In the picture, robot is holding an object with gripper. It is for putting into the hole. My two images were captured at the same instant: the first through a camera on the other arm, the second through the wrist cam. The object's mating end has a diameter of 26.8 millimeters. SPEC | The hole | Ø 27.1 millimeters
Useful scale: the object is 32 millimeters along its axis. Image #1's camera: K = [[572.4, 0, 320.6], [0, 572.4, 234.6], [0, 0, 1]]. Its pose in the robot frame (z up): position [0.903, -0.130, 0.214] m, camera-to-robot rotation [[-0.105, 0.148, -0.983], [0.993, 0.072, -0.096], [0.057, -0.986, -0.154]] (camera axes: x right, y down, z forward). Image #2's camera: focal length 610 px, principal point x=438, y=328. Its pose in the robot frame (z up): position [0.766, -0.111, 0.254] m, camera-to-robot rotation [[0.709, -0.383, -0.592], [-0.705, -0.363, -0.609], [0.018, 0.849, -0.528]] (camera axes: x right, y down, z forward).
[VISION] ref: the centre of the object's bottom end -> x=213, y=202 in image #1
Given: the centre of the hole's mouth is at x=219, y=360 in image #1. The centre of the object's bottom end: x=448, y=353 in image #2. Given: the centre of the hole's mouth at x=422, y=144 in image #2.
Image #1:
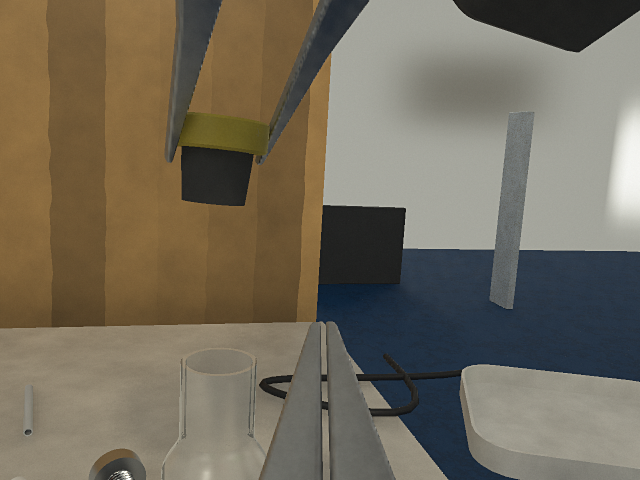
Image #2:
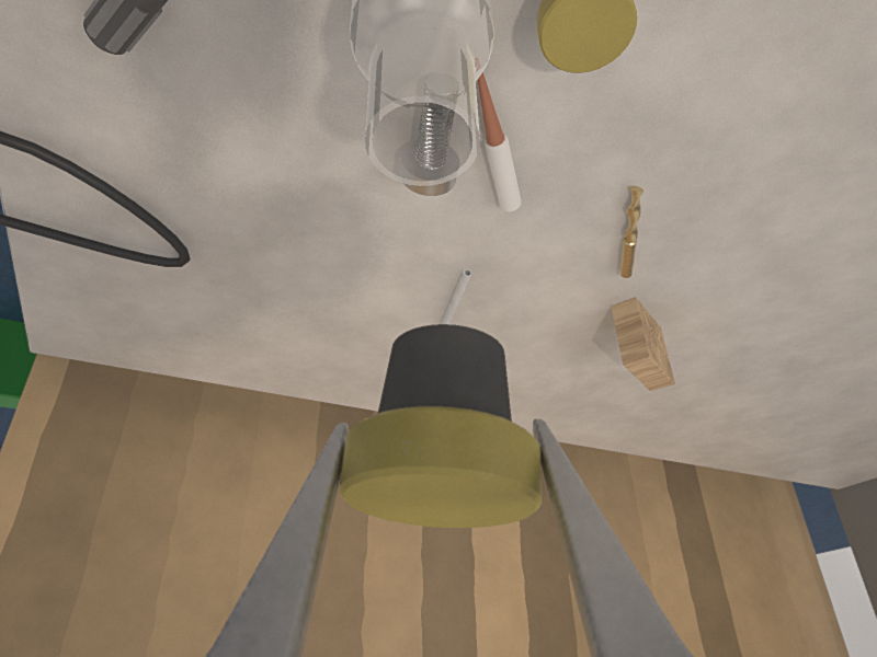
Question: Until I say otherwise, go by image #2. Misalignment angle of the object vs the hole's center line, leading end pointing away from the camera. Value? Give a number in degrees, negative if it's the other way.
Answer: -1
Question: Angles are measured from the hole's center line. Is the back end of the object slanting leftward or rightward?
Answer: It slants leftward.
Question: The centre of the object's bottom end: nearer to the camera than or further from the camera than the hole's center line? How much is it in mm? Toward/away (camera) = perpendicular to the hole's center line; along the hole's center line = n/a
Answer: 1 mm nearer
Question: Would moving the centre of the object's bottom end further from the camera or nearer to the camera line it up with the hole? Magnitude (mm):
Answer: 1 mm further
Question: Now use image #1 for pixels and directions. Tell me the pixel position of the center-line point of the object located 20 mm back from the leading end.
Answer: x=218, y=150
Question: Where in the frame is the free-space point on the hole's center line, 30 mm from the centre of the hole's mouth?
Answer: x=221, y=289
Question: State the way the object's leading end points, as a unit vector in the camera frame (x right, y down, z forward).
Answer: [-0.11, 0.99, 0.10]
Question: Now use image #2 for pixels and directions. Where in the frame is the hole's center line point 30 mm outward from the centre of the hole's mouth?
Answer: x=423, y=229
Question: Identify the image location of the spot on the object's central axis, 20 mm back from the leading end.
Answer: x=443, y=443
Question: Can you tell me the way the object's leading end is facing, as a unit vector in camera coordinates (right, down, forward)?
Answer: [0.06, -0.85, 0.52]
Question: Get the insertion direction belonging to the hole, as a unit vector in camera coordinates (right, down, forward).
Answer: [-0.02, -0.85, 0.53]
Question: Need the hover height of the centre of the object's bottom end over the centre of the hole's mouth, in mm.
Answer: 66
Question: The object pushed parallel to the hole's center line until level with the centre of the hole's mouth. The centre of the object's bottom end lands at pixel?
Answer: x=441, y=141
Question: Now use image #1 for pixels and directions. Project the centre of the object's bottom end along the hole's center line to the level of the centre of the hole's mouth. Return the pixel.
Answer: x=208, y=364
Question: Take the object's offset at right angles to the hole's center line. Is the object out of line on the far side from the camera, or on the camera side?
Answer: On the camera side, 3 mm.
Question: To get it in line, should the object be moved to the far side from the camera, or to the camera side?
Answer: To the far side from the camera, 3 mm.
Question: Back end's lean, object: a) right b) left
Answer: a
